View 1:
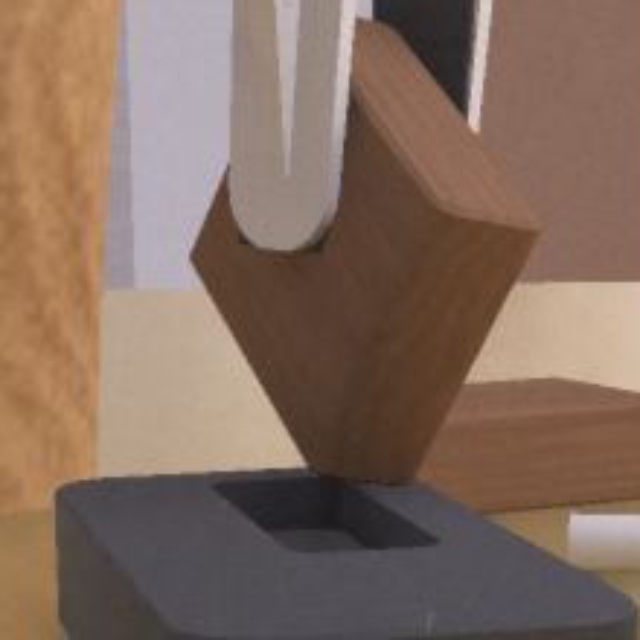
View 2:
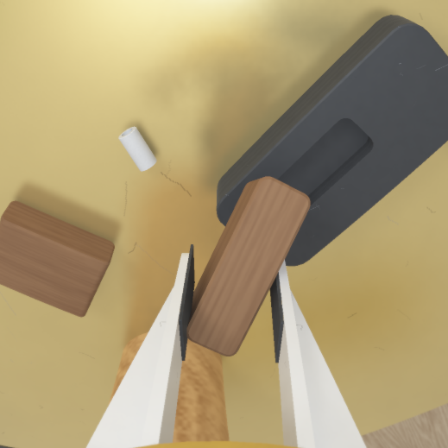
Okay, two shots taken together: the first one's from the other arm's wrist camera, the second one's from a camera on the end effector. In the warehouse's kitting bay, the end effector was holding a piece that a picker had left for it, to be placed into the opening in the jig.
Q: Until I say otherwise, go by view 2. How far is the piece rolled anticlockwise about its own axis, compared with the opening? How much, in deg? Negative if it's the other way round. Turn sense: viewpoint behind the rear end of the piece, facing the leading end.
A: +13
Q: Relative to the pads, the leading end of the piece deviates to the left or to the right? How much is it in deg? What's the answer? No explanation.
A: 4° left
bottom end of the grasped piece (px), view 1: [294, 367]
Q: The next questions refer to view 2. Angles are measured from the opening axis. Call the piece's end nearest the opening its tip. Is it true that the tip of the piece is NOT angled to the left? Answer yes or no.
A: no
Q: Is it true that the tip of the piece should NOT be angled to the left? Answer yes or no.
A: yes
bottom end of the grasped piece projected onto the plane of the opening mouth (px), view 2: [236, 230]
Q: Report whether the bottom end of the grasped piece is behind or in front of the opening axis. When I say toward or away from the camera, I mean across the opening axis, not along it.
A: behind
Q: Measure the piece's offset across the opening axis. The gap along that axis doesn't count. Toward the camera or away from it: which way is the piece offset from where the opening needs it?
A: Away
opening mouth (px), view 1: [317, 511]
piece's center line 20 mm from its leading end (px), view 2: [242, 260]
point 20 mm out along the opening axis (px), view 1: [313, 325]
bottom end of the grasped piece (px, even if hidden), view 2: [237, 252]
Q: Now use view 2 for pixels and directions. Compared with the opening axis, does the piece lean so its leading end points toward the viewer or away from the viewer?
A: away
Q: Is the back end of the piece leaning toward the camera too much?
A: Yes
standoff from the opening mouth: 12.2 mm
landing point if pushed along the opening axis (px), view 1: [296, 468]
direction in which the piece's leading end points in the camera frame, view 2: [-0.06, -0.08, 1.00]
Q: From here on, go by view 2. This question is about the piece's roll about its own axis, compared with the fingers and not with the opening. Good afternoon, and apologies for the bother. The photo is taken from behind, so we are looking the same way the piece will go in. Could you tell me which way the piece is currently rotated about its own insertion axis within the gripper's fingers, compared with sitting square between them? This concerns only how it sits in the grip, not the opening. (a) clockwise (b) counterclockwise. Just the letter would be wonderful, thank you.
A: a
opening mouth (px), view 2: [309, 179]
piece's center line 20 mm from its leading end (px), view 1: [360, 226]
